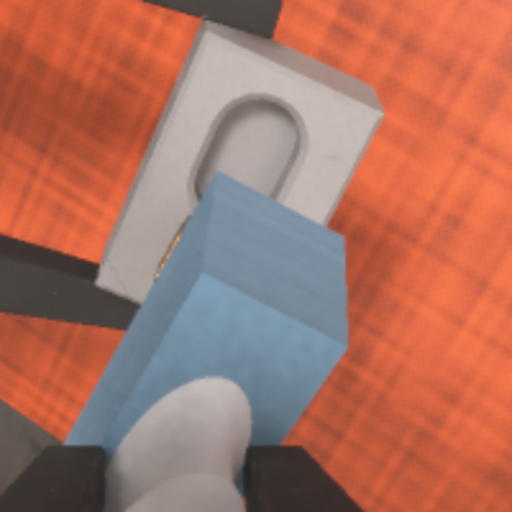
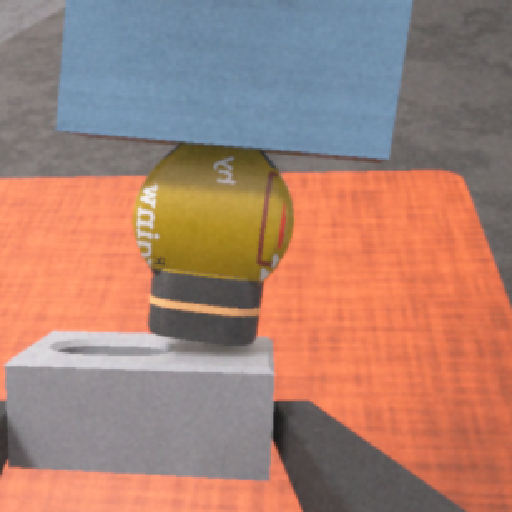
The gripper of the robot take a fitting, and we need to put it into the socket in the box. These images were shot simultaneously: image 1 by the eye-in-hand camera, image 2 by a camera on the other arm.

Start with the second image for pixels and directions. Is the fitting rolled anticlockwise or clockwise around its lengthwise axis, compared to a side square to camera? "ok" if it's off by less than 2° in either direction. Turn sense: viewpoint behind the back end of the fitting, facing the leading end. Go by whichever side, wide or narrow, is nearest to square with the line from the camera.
Clockwise

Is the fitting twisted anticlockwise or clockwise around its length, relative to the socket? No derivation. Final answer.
Clockwise

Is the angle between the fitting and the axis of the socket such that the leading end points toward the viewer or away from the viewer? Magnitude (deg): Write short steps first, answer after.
If it were straight, the fitting would be seen about 80° from end-on
It's seen about 79° from end-on
Its back end leans 80 - 79 = 1° toward the viewer, so its leading end points away from the viewer
Final answer: 1° away

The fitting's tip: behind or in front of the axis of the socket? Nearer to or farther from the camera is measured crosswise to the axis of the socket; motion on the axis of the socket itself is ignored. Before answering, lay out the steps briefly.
The second image: leading end at (200, 335), socket at (113, 346)
The first image: leading end at (203, 259), socket at (247, 166)
Let g be the gap along the axis, d the offset away from the second image's camera, and s the offset to the right in the second image
s ≈ 13.2 mm
In the second image it looks 1.6 mm out along the axis: 0.98 g + 0.18 d - 0.01 s = 1.6
In the first image it looks -6.6 mm across the axis (right is positive): 0.93 d - 0.36 s = -6.6
Solving: g = 2.1 mm, d = -2.0 mm
Final answer: In front

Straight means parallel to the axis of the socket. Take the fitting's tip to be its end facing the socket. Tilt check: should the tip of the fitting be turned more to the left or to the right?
right

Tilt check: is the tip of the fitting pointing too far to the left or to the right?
left

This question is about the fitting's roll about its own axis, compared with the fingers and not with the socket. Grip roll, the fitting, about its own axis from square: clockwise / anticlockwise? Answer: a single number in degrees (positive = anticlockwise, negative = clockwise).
-27

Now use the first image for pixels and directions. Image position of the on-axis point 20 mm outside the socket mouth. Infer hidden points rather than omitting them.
(249, 216)

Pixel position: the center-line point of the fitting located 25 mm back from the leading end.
(189, 349)

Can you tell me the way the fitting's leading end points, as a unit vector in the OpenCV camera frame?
[0.08, -0.56, 0.82]

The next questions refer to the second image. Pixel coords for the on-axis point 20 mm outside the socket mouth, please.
(112, 211)

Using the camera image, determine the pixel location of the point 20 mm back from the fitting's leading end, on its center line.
(216, 198)

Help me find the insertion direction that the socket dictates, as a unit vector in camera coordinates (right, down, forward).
[0.00, 0.97, 0.25]

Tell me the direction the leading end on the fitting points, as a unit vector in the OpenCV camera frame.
[-0.09, 0.96, 0.27]

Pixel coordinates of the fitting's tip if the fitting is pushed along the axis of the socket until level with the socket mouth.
(200, 349)

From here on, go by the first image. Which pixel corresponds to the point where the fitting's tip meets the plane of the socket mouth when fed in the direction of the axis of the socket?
(203, 253)

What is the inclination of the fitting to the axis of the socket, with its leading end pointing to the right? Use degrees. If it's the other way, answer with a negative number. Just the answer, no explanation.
3

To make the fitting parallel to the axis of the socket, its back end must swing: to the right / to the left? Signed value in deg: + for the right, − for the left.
3
